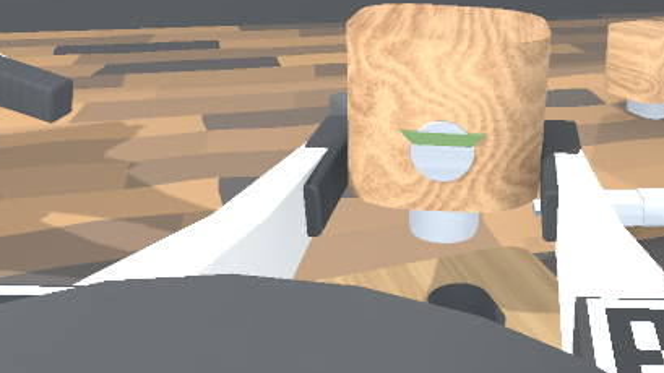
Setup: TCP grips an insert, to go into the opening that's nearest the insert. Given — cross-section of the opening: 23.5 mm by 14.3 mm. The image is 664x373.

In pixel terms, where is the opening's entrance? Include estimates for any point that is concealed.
(465, 309)
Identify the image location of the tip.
(445, 219)
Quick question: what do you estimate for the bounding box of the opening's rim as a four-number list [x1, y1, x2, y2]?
[427, 283, 505, 338]
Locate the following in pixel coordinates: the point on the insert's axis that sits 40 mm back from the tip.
(451, 29)
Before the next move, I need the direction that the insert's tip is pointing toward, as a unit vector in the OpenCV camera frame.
[-0.07, 0.94, 0.33]
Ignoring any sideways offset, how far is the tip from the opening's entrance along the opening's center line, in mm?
23 mm
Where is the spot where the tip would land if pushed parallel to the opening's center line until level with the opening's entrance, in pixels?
(446, 312)
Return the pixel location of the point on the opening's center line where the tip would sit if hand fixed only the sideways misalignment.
(465, 216)
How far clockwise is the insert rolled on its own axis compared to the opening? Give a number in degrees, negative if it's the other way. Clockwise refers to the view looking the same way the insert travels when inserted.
22
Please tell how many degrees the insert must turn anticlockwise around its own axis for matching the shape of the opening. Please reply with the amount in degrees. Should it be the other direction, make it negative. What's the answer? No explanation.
22
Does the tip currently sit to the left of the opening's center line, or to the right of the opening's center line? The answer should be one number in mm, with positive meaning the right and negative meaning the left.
-4
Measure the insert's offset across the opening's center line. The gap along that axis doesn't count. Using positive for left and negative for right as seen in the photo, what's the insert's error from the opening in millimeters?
+4 mm
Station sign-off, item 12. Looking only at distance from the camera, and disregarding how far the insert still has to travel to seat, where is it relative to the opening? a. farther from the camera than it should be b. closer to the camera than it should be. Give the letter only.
b
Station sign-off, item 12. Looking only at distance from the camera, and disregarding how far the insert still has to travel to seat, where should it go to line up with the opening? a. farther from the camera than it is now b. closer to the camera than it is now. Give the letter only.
a
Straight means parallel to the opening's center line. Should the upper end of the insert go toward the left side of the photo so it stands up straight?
Yes
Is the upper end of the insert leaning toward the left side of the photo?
No
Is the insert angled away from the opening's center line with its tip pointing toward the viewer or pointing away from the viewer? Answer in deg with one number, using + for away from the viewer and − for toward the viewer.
-1
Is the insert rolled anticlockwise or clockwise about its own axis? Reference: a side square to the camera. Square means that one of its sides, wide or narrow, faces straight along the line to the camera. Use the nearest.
Clockwise
